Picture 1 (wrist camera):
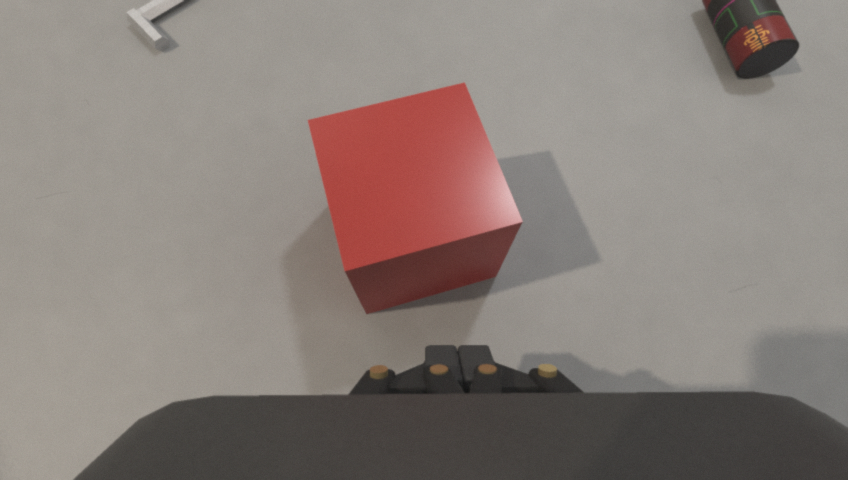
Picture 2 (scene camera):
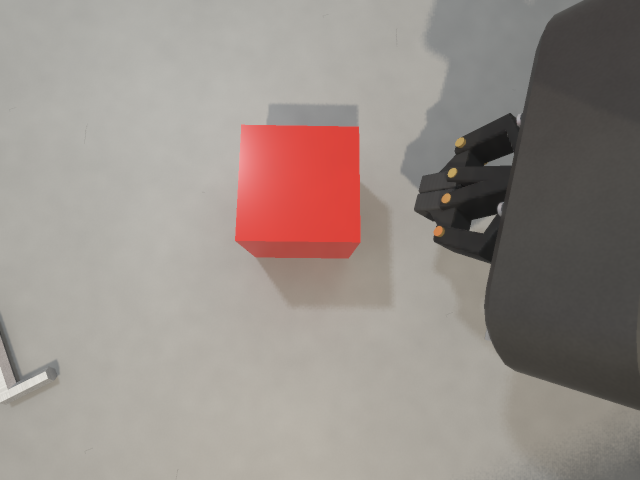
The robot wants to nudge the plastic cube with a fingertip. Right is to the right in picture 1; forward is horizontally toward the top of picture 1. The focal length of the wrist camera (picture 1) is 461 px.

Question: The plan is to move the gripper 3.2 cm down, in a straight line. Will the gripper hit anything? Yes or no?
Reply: No

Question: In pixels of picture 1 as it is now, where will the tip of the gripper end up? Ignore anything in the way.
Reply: [450, 379]

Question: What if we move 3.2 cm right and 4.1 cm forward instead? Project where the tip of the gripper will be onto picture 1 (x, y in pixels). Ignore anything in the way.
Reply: [550, 240]

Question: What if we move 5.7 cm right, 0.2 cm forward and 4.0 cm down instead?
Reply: [600, 374]

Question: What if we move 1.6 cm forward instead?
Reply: [456, 314]

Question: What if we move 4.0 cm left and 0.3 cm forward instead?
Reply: [321, 358]

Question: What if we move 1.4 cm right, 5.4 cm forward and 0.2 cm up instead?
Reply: [494, 202]

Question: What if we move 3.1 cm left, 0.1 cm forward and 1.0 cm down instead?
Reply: [357, 367]
